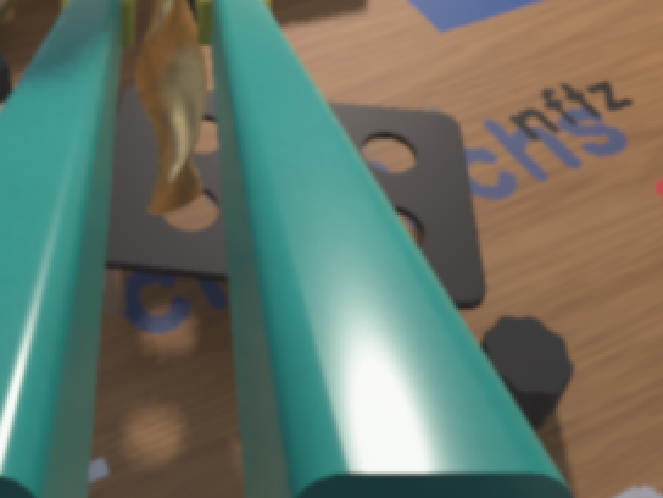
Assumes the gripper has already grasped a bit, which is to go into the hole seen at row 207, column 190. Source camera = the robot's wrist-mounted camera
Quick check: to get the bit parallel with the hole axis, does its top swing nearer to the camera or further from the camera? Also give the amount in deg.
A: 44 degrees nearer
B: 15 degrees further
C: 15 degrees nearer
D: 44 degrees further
C
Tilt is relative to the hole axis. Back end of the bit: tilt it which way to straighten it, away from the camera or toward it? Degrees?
Toward the camera, 15°
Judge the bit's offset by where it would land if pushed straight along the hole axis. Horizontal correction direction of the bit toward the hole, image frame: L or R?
R
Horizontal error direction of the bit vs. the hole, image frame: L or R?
L
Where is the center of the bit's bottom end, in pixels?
[175, 199]
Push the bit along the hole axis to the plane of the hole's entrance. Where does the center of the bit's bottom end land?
[176, 304]
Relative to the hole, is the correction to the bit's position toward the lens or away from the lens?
Away from the lens
